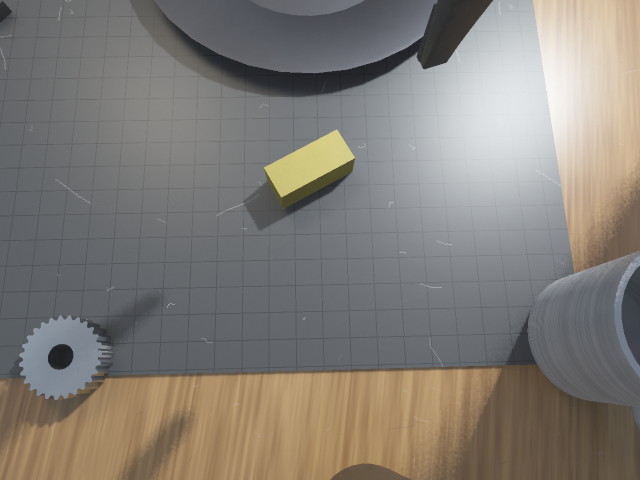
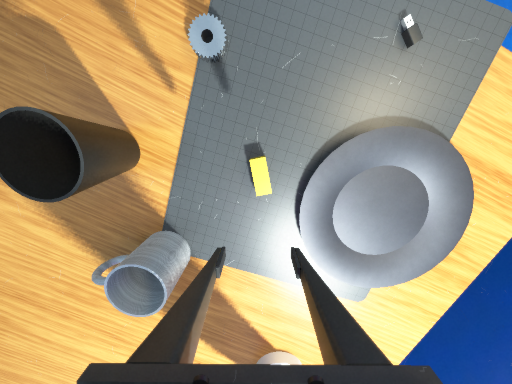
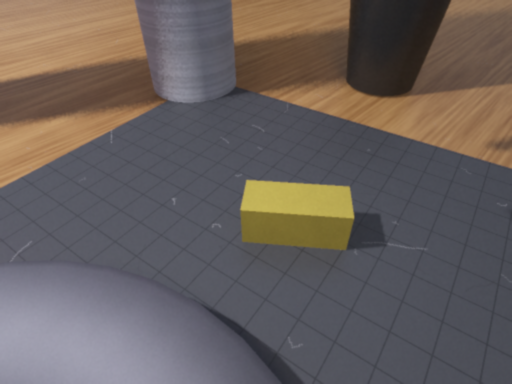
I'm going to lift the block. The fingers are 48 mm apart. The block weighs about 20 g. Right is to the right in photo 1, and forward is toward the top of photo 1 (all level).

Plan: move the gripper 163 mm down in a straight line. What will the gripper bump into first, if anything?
The table
